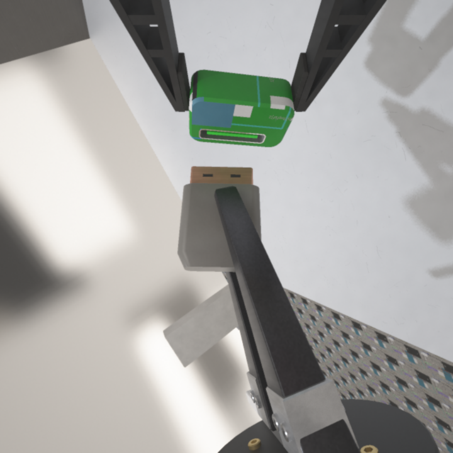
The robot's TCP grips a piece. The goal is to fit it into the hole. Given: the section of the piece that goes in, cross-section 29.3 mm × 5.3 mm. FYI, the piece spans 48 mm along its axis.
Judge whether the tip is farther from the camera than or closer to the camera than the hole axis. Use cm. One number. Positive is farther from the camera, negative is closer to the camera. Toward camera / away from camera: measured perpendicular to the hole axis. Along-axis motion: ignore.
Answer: 1.05
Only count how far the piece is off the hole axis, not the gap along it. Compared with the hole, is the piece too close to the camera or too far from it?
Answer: Too far
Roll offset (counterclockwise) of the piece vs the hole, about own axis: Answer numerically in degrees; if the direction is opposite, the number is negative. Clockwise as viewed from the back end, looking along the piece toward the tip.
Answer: 7
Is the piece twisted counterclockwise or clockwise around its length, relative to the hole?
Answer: counterclockwise
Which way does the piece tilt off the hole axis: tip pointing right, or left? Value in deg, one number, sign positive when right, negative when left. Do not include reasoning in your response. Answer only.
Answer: 1
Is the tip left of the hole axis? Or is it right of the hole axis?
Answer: left
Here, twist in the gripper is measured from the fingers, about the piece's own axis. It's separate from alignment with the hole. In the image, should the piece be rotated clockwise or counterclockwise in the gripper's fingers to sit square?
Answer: clockwise
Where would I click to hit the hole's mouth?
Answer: (232, 136)
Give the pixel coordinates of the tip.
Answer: (222, 169)
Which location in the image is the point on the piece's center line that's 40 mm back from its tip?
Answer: (219, 249)
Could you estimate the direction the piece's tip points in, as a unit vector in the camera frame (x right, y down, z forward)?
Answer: [0.01, -0.92, 0.39]
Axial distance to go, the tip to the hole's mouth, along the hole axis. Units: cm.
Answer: 1.10 cm
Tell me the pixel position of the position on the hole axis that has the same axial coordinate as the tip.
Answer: (232, 156)
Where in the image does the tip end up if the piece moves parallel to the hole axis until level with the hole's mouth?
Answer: (222, 150)
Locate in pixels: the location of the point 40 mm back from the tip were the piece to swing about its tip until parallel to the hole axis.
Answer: (221, 250)
